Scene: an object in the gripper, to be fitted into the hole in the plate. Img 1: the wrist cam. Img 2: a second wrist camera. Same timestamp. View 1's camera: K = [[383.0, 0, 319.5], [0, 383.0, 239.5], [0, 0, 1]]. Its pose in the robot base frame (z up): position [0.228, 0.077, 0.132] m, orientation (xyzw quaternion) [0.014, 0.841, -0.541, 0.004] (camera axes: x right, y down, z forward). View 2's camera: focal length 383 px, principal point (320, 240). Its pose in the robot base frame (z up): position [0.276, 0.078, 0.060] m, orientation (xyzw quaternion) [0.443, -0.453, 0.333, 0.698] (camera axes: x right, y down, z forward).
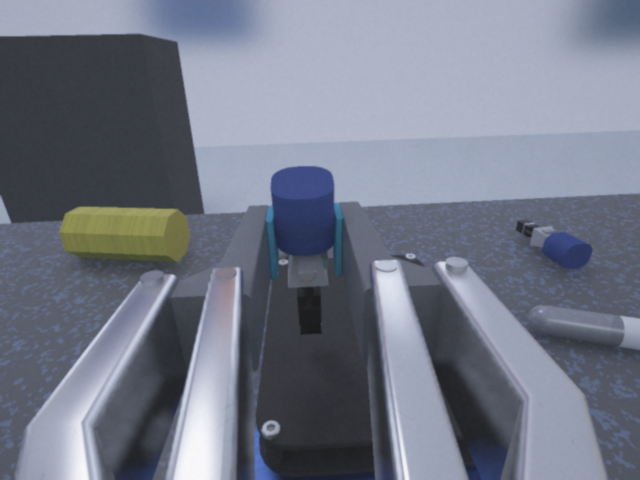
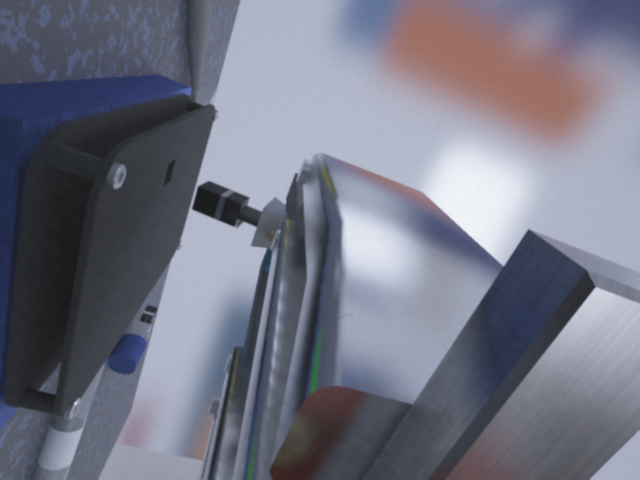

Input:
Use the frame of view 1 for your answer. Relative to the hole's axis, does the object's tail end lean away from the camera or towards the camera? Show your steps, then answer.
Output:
If it were straight, the object would be seen about 54° from end-on
It's seen about 43° from end-on
Its tail end leans 54 - 43 = 11° towards the camera, so its tip points away from the camera
Final answer: Towards
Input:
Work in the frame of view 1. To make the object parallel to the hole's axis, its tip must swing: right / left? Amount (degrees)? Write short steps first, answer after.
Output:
Tip at (310, 316)
50 mm back along its center line: (303, 206)
If it were straight, that would be at (305, 193)
The difference has a component of 1.9 px left
At about 3.07 px/mm, that's 1.9 / 3.07 = 0.6 mm
Its tail end leans asin(0.6 / 50) = 1° that way, so its tip points right
Final answer: Left, 1°
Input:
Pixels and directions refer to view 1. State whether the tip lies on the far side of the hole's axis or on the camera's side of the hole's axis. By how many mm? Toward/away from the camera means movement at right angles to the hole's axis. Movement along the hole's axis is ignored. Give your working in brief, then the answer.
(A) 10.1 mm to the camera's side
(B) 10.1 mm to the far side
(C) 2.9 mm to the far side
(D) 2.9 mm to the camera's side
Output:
View 1: tip at (310, 316), hole at (310, 327)
View 2: tip at (200, 194), hole at (169, 173)
Let g be the gap along the axis, d the offset away from view 1's camera, and s the offset to the right in view 1
s ≈ -0.1 mm
In view 1 it looks 4.3 mm out along the axis: 0.8 g + 0.61 d = 4.3
In view 2 it looks 10.9 mm out along the axis: 0.98 g + 0.19 d + 0.07 s = 10.9
Solving: g = 13.1 mm, d = -10.1 mm
Final answer: A
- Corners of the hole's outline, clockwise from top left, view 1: (300, 321), (320, 320), (322, 333), (300, 334)
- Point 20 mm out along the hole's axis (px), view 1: (309, 287)
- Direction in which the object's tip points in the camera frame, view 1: [0.03, 0.81, 0.59]
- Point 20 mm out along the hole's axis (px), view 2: (225, 192)
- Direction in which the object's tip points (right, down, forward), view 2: [-0.92, -0.38, -0.01]
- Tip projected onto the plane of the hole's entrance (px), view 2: (160, 180)
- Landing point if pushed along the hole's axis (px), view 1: (311, 343)
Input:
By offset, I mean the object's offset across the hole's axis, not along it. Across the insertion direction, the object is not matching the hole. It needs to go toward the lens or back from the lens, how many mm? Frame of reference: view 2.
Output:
Back from the lens, 9.6 mm.
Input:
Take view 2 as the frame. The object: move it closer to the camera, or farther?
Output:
Farther
